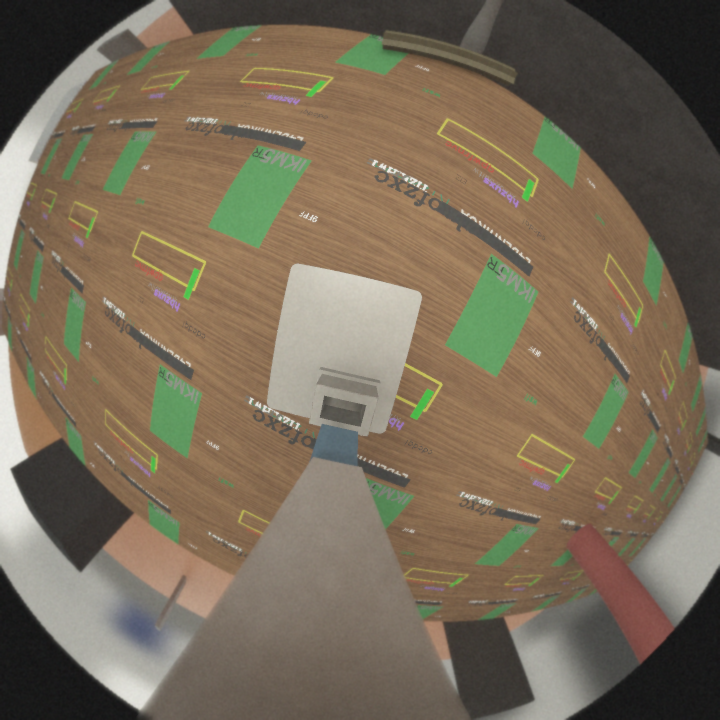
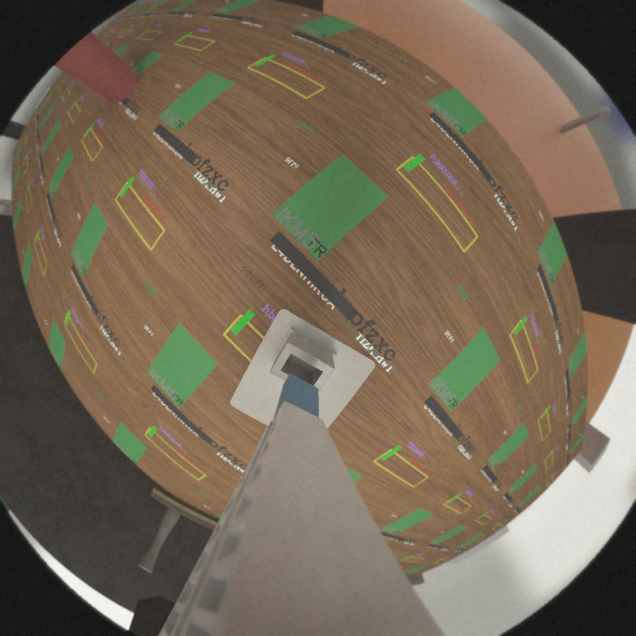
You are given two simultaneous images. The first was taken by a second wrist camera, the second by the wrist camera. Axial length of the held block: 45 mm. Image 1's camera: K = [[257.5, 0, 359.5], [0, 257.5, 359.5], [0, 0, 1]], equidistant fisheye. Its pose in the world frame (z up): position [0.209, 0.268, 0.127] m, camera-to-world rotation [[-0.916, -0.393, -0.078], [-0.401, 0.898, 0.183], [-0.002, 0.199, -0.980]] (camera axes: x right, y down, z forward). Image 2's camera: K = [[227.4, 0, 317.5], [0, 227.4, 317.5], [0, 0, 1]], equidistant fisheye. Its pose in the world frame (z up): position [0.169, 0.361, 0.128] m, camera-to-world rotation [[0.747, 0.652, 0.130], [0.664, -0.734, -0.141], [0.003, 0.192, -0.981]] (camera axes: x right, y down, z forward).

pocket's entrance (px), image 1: (342, 411)
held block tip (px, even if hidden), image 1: (338, 433)
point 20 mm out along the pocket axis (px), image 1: (339, 430)
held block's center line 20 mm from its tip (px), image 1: (333, 460)
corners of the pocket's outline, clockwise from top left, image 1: (324, 395), (366, 405), (360, 426), (319, 417)
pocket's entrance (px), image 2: (301, 371)
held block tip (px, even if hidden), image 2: (301, 385)
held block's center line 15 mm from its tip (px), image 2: (298, 401)
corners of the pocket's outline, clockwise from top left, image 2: (290, 353), (323, 371), (312, 387), (280, 370)
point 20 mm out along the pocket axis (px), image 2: (299, 388)
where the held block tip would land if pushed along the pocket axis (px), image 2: (303, 368)
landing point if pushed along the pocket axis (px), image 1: (341, 414)
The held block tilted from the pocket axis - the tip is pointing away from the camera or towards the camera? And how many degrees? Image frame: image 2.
0 degrees
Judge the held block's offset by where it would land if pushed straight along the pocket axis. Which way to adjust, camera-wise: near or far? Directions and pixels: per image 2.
Far.
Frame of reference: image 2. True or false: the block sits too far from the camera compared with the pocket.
False
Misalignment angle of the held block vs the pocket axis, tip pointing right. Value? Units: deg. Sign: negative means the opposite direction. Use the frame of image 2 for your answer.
0
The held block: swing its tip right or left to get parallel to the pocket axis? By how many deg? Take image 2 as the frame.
0 degrees
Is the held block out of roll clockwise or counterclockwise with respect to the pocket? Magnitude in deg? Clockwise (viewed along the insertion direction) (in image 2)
0 degrees
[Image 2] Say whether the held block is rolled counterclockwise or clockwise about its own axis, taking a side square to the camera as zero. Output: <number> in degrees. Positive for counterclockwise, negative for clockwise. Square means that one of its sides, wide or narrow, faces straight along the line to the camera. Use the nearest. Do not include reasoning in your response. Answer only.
-23
